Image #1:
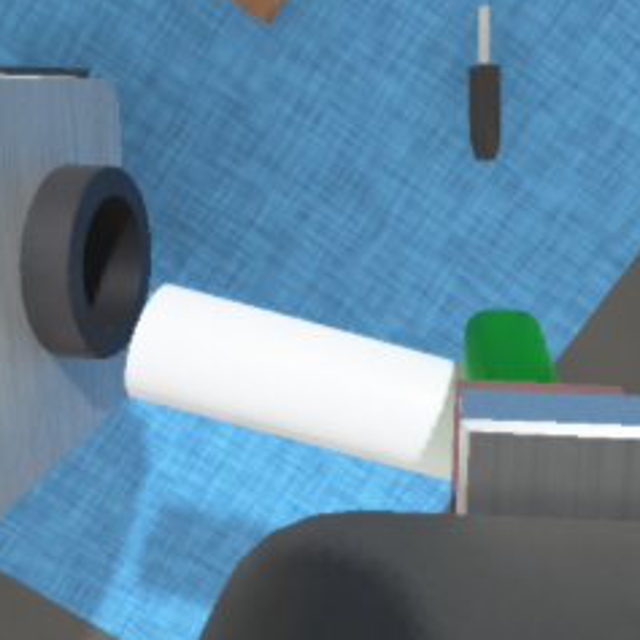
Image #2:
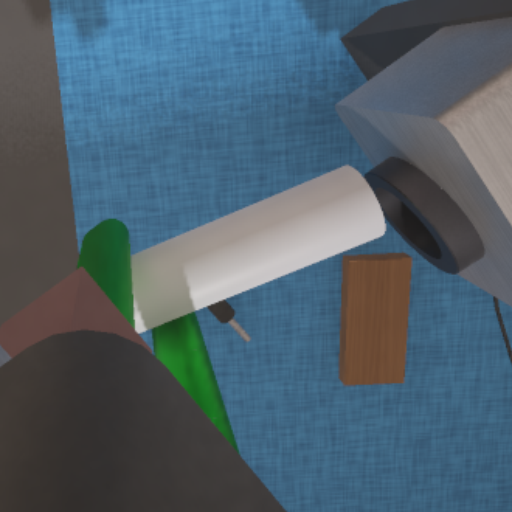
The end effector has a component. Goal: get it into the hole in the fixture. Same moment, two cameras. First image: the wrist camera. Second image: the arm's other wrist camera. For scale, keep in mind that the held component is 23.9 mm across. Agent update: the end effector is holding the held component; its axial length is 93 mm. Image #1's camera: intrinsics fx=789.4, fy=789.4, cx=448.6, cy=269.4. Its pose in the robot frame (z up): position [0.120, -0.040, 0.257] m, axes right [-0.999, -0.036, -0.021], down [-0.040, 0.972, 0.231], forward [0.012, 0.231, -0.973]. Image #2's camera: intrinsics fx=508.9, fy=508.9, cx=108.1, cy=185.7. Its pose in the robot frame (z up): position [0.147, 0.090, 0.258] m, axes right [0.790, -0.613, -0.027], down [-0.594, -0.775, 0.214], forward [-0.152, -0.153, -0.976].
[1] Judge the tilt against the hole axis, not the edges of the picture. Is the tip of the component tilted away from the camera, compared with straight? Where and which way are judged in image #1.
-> No
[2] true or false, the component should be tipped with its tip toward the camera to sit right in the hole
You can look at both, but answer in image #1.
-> false
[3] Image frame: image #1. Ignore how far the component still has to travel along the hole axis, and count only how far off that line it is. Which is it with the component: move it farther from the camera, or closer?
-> Move it closer to the camera, 2.6 mm.
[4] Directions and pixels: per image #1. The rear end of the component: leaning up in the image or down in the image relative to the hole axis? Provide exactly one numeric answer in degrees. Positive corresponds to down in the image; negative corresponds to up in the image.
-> +12.9
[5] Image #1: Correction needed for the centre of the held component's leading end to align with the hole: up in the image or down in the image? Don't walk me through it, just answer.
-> up
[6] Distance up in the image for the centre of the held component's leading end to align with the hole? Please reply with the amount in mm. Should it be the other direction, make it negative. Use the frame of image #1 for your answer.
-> +15.6
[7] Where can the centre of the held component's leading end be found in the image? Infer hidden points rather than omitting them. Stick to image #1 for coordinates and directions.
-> (152, 339)
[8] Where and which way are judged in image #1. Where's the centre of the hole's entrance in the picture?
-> (114, 262)
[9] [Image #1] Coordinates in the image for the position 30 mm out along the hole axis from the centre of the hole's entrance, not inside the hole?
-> (260, 268)
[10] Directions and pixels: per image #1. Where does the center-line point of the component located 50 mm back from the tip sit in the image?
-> (385, 402)
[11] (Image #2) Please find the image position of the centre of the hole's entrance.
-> (407, 222)
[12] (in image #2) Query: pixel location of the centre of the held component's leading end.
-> (362, 200)
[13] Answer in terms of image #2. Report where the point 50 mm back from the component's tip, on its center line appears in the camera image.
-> (212, 262)
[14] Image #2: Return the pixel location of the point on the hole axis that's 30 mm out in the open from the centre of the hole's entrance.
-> (326, 276)
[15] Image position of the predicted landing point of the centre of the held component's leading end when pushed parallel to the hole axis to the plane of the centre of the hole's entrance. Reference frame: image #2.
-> (383, 185)
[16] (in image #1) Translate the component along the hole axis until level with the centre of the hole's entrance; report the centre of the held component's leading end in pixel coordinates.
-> (115, 338)
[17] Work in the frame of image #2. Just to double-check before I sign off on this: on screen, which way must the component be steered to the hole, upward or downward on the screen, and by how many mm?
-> Downward, 12.9 mm
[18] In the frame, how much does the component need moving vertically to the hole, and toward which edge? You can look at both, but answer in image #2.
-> 12.9 mm, toward the bottom edge
